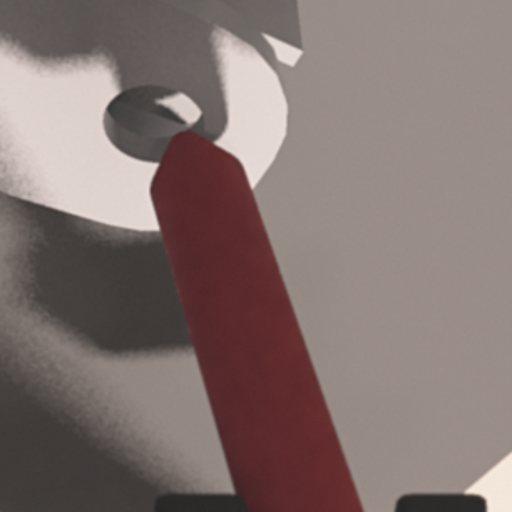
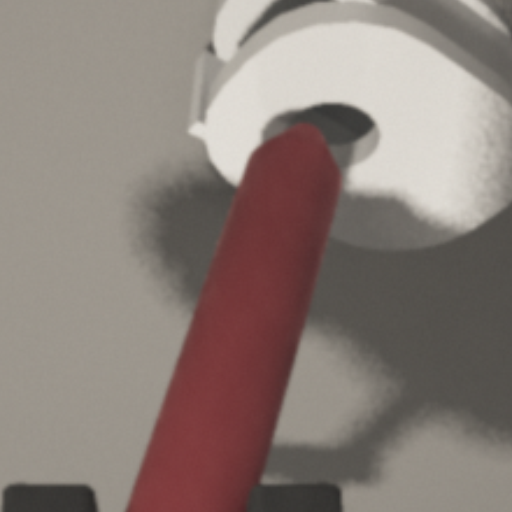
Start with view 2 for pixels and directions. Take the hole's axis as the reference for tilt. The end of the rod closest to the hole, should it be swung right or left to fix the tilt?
It should be swung left.

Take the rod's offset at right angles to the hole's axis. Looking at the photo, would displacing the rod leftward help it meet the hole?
No

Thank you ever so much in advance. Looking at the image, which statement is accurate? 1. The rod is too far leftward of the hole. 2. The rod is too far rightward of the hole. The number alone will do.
1

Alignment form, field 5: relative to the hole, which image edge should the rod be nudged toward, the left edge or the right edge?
Right edge

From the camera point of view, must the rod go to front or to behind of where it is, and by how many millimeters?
To behind, 2.4 mm

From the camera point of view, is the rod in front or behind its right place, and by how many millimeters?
In front, 2.4 mm

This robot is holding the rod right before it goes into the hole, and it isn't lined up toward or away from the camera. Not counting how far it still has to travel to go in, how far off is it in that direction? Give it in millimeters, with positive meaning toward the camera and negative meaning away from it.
+2.4 mm
